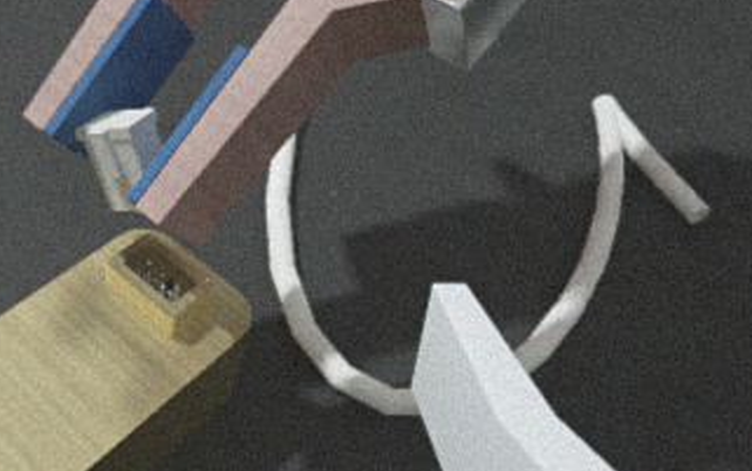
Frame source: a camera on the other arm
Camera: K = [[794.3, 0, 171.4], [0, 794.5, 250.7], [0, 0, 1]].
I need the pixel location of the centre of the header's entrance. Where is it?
(159, 272)
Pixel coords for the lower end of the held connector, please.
(146, 203)
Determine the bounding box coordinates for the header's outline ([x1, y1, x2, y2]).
[121, 242, 198, 304]
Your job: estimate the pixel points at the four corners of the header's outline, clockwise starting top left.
(121, 261), (148, 242), (198, 283), (172, 304)
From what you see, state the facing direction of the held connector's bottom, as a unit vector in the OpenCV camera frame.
[0.33, 0.84, 0.42]
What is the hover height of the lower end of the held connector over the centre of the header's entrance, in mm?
15.1
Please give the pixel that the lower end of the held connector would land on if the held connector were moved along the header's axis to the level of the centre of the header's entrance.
(141, 257)
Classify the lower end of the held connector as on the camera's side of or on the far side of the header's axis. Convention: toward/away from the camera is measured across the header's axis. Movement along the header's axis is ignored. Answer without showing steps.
far side
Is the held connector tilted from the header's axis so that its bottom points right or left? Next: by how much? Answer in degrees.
25 degrees right
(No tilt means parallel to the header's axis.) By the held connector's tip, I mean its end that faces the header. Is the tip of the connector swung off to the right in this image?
Yes.
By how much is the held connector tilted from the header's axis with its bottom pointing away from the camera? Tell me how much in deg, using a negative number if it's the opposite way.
-22
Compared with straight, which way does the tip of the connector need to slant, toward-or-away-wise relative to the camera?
Away from the camera
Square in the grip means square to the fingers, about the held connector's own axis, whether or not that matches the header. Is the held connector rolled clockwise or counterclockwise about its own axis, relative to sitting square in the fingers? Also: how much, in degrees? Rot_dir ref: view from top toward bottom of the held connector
6 degrees counterclockwise
